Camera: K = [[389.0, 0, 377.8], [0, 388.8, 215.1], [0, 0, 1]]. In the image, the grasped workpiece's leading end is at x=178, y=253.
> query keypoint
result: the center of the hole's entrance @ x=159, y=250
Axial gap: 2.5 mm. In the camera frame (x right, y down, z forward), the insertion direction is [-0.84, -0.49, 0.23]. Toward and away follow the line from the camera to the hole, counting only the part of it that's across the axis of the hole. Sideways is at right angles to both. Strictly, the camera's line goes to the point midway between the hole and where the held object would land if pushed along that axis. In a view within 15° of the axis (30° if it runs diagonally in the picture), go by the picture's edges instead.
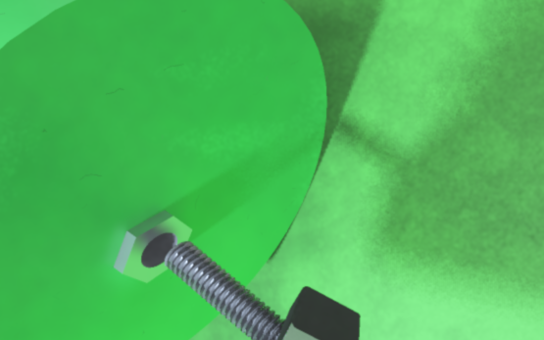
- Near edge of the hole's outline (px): x=149, y=242
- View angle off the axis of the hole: 55 degrees
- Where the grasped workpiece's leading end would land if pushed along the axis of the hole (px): x=170, y=248
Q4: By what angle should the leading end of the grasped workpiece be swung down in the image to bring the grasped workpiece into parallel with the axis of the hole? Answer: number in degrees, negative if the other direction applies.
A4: 4
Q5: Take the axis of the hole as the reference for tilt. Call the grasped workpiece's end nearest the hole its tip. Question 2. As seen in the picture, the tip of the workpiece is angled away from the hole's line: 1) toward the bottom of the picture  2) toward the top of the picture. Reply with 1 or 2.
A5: 2
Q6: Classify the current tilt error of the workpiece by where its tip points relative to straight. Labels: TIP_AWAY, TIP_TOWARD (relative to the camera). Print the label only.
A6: TIP_TOWARD
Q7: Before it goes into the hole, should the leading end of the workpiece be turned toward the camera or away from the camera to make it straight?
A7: away
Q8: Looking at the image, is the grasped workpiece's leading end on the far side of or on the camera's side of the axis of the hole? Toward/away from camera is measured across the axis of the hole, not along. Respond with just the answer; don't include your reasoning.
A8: Far side
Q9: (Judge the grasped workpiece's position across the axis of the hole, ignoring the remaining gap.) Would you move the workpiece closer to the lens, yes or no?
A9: Yes
